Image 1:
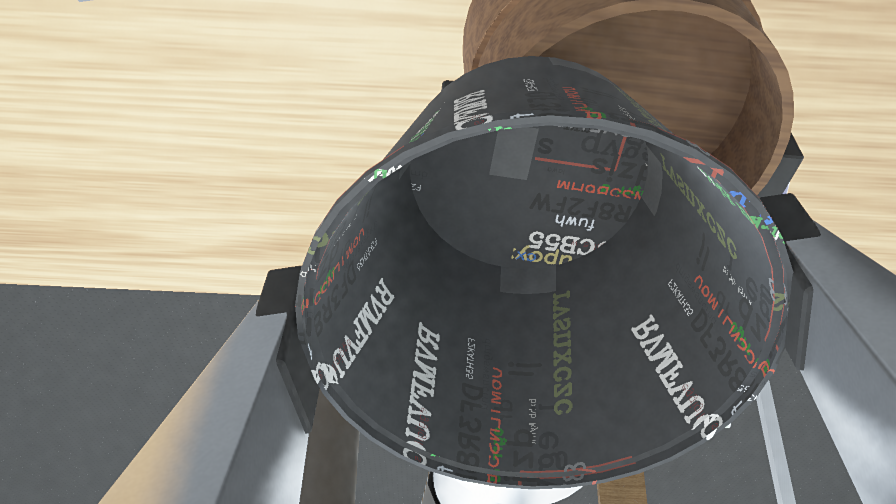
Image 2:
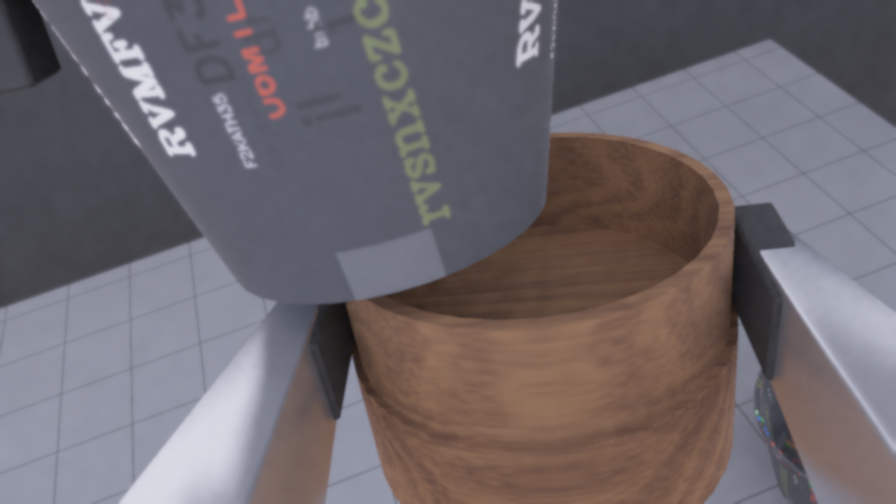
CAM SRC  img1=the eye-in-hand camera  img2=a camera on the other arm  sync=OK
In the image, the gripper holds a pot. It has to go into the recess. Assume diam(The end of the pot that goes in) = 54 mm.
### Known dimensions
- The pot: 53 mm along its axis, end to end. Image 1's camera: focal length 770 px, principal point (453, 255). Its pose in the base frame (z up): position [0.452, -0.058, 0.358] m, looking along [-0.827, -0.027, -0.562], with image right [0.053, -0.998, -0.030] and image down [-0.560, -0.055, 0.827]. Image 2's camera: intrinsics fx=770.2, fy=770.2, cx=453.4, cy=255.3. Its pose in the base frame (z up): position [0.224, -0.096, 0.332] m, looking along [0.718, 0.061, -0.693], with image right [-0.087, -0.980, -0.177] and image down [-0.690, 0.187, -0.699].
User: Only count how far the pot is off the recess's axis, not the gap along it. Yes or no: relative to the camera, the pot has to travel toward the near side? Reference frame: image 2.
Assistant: No

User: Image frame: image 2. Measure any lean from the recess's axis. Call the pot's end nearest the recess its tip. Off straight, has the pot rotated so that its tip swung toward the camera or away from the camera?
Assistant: Toward the camera

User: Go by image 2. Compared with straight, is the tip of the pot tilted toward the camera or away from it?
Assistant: The tip is tilted 6° toward the camera.

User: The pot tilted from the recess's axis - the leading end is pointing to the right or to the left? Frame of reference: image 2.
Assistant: Right

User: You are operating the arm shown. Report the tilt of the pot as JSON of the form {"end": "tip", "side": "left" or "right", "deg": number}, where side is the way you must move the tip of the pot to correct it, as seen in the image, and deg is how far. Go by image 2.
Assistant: {"end": "tip", "side": "left", "deg": 4}
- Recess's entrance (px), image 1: (633, 148)
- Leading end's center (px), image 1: (527, 172)
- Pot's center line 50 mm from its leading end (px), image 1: (538, 324)
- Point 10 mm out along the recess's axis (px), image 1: (642, 174)
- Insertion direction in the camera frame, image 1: [-0.03, -0.68, 0.74]
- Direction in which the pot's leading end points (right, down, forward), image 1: [0.04, -0.60, 0.80]
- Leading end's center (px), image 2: (389, 221)
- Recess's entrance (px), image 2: (526, 210)
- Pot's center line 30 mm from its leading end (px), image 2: (339, 46)
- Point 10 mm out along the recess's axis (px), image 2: (520, 159)
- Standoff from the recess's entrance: 4.4 mm
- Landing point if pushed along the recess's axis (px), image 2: (394, 243)
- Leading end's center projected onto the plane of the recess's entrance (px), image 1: (525, 161)

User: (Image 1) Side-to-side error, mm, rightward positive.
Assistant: -23.6 mm
